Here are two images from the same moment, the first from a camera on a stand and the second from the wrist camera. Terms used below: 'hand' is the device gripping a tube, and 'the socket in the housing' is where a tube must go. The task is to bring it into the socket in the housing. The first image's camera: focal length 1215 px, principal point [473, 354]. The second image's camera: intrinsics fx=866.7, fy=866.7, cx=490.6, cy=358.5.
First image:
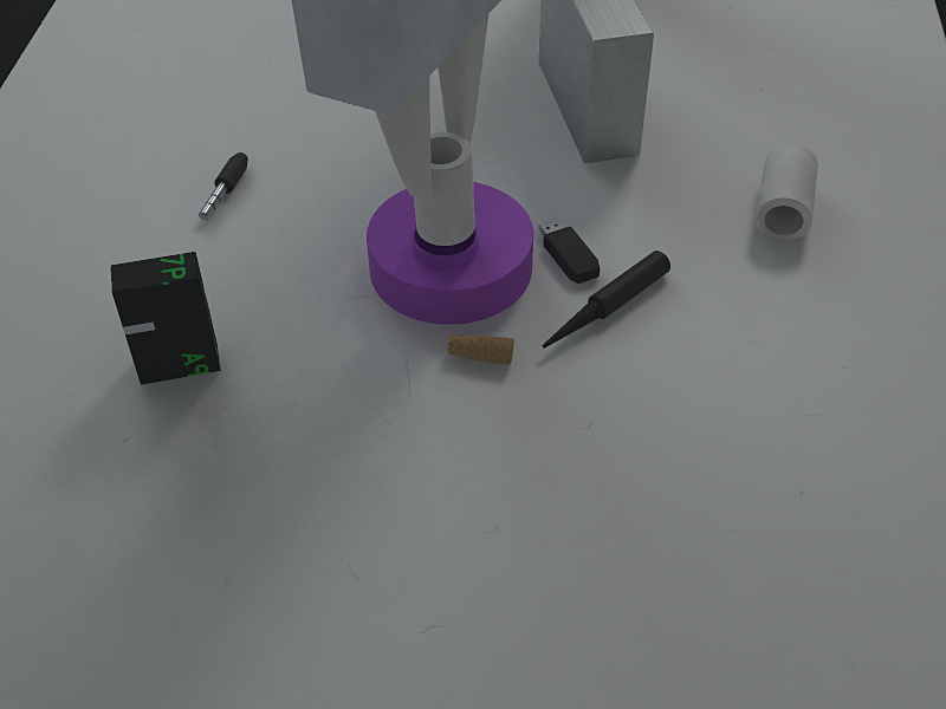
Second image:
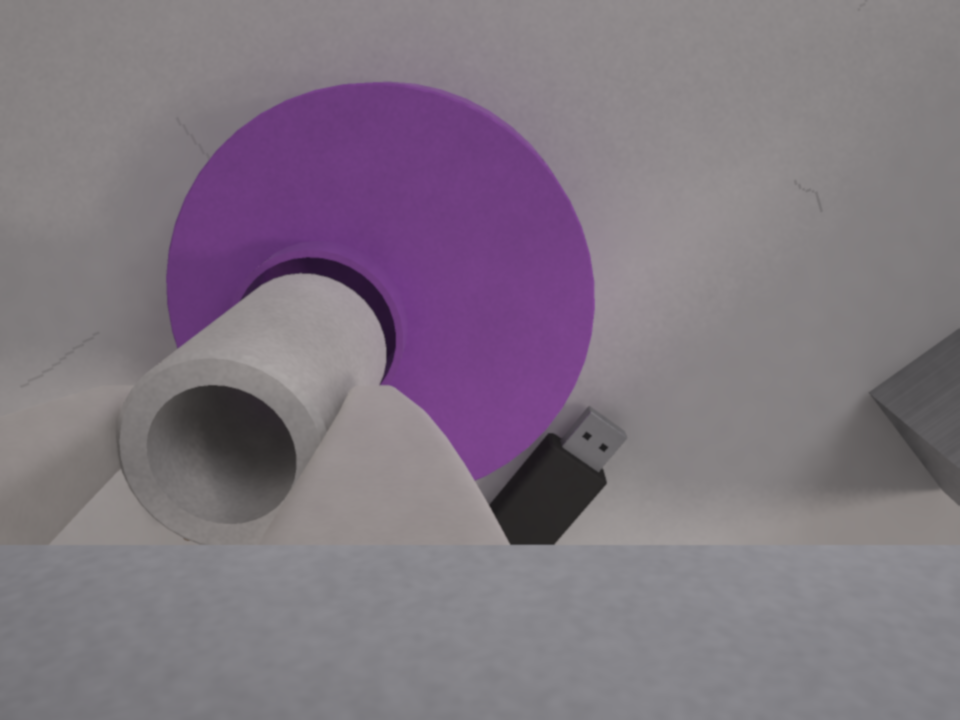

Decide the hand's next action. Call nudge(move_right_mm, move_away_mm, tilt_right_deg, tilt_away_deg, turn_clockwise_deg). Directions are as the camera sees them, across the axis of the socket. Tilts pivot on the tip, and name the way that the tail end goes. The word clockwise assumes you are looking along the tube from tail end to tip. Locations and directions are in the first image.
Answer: nudge(-0.6, 0.5, 1, 2, 0)
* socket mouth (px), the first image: [444, 234]
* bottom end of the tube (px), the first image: [445, 225]
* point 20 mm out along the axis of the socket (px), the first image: [444, 206]
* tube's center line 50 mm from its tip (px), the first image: [441, 152]
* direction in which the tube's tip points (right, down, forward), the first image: [0.03, 0.66, 0.75]
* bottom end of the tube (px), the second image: [308, 350]
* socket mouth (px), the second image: [315, 337]
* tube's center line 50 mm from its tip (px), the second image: [225, 452]
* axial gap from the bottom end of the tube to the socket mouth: 6.9 mm
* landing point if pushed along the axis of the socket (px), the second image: [314, 340]
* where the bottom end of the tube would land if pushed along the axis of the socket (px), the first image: [446, 235]
